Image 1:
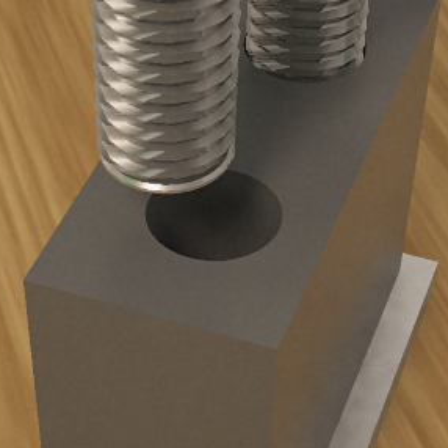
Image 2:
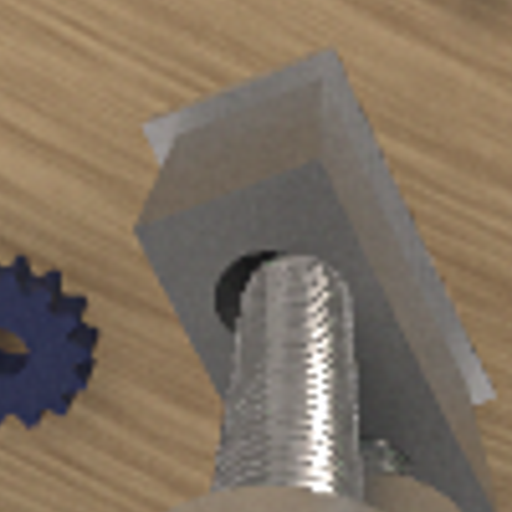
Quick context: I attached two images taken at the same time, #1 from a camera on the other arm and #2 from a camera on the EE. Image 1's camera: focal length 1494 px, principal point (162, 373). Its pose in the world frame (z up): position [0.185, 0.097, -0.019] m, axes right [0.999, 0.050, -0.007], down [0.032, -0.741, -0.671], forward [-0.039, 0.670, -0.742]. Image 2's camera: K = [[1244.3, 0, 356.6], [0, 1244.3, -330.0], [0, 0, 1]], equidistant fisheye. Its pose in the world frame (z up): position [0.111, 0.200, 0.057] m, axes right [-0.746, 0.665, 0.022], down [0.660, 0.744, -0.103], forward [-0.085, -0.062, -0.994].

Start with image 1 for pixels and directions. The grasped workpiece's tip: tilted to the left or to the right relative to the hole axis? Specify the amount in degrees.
0°
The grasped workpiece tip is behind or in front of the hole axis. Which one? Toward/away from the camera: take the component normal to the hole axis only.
Behind
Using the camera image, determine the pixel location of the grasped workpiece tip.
(166, 152)
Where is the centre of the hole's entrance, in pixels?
(213, 213)
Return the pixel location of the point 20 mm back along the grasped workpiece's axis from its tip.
(165, 35)
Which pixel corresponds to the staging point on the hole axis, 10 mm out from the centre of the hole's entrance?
(215, 160)
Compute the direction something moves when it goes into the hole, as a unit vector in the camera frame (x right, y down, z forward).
[0.01, 0.67, 0.74]
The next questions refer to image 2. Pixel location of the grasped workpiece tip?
(297, 302)
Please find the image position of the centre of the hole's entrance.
(268, 300)
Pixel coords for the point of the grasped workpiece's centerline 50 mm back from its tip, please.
(289, 435)
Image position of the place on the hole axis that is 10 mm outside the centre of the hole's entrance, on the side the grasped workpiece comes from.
(265, 321)
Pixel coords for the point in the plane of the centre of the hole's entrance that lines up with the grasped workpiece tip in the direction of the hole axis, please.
(298, 281)
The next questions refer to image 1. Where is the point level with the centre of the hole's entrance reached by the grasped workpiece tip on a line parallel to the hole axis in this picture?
(166, 208)
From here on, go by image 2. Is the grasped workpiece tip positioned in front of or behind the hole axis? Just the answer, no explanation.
In front
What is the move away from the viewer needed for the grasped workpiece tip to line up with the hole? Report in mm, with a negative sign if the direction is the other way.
5
